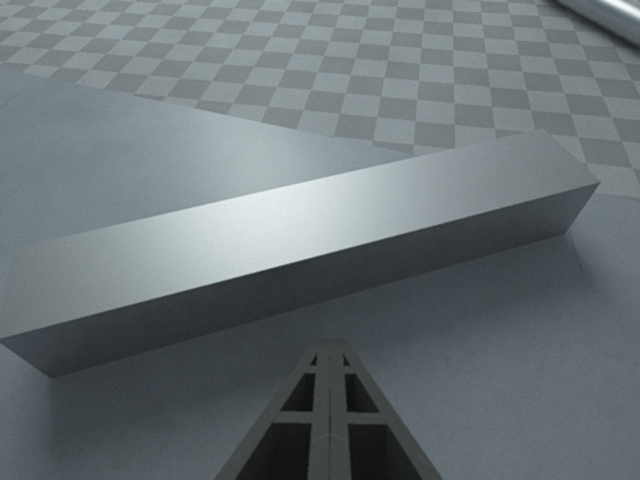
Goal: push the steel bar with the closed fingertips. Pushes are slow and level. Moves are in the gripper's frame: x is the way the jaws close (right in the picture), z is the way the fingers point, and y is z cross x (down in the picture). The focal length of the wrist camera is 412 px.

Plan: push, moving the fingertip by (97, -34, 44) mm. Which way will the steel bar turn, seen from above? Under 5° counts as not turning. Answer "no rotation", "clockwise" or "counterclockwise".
no rotation

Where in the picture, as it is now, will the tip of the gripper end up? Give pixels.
(610, 209)
